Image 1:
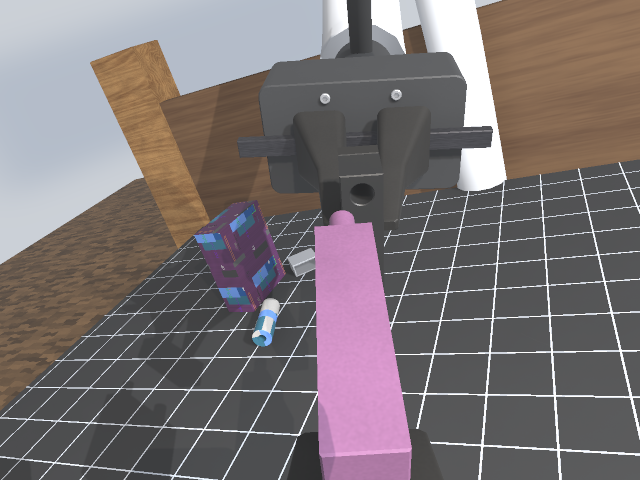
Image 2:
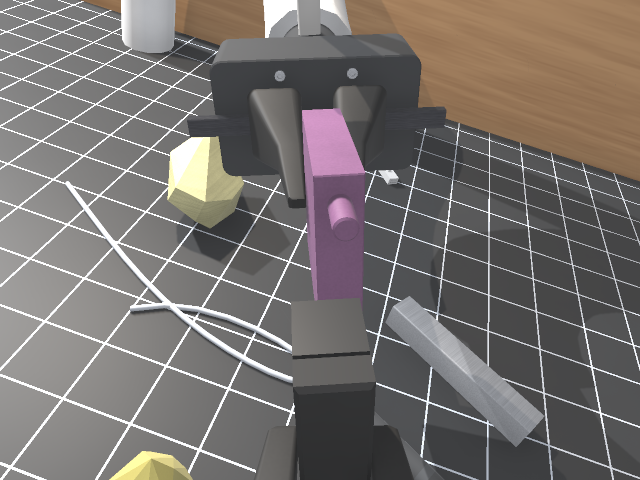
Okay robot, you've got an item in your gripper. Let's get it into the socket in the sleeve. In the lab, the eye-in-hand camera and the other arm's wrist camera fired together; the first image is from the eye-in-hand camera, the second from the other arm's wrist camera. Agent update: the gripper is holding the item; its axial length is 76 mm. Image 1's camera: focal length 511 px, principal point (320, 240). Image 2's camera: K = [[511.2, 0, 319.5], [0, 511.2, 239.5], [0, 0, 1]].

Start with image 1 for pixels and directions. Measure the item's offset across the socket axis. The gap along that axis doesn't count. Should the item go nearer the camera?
No
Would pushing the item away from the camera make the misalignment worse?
No
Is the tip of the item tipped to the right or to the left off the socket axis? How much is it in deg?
1° left
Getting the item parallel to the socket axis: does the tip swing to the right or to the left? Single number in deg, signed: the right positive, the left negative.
1
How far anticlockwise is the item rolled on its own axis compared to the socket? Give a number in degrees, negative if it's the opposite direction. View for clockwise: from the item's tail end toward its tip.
0
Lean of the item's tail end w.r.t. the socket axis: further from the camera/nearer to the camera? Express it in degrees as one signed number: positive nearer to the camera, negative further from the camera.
-2
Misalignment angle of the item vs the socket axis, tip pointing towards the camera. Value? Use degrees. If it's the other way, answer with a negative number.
2
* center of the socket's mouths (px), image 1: (363, 243)
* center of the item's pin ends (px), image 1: (345, 272)
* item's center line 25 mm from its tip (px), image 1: (350, 333)
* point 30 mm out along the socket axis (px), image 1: (370, 298)
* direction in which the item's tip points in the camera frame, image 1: [-0.02, -0.59, 0.80]
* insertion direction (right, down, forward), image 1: [0.00, -0.56, 0.83]
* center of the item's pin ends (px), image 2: (346, 292)
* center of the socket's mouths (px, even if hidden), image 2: (327, 385)
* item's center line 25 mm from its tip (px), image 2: (336, 245)
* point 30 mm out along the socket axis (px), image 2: (319, 303)
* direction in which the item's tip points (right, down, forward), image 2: [0.08, 0.51, -0.86]
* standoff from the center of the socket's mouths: 25.5 mm
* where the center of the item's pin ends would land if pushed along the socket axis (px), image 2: (357, 362)
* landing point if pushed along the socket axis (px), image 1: (342, 227)
